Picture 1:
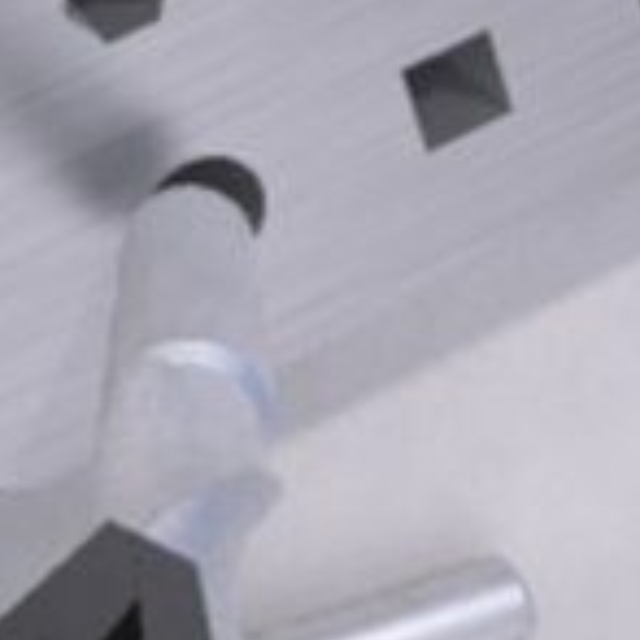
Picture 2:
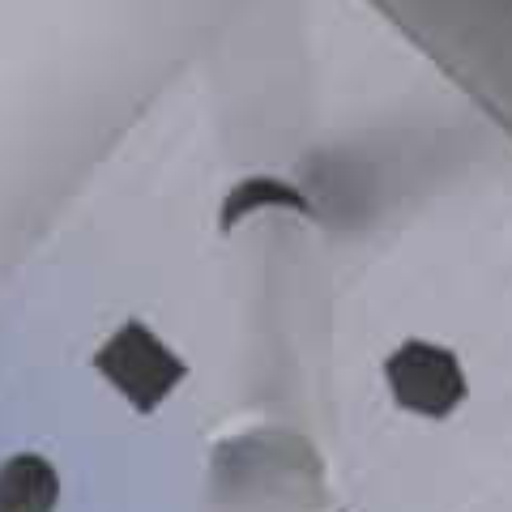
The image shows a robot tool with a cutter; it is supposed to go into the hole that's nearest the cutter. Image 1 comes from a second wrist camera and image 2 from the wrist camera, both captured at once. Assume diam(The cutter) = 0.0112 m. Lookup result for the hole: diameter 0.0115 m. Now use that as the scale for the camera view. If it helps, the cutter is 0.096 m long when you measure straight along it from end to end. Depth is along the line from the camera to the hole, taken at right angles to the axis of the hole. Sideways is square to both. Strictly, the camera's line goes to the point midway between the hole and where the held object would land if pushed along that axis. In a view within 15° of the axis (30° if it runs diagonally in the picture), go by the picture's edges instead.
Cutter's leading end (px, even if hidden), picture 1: (188, 247)
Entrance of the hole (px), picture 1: (206, 214)
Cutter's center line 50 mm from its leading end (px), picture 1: (187, 474)
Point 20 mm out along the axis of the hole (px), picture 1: (288, 317)
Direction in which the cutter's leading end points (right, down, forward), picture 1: [0.00, -0.17, 0.99]
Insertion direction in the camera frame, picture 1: [-0.32, -0.34, 0.88]
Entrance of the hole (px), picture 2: (267, 226)
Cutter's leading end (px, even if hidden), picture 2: (276, 249)
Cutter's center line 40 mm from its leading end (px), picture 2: (270, 453)
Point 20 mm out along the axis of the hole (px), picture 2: (190, 302)
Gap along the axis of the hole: 7.9 mm
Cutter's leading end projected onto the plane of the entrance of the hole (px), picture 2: (304, 221)
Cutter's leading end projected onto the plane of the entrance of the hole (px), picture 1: (160, 209)
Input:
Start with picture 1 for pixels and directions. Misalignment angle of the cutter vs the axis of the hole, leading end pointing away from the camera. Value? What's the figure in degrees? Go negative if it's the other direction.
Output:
20
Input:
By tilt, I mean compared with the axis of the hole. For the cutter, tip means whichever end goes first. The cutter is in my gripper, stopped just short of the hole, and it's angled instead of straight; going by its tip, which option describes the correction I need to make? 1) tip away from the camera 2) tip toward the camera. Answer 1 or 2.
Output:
2
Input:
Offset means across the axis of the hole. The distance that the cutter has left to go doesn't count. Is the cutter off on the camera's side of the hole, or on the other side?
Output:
the camera's side
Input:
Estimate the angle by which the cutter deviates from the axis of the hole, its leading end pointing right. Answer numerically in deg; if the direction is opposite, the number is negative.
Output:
9
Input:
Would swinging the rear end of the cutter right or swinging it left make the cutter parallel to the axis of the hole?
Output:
Right
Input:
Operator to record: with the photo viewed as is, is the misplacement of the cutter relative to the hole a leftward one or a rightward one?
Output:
Leftward
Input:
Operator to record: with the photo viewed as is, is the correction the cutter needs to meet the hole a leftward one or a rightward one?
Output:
Rightward
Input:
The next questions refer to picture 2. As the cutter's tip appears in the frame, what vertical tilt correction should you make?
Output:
Tip tilted down
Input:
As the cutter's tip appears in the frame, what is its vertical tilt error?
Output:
Tip tilted up
